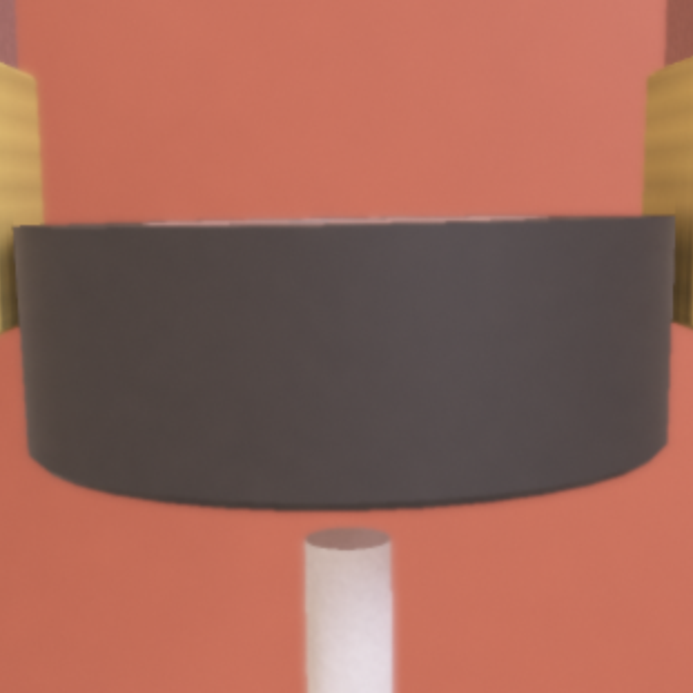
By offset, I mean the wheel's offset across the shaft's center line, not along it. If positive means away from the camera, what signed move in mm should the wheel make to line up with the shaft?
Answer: +13.4 mm
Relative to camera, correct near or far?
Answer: Far
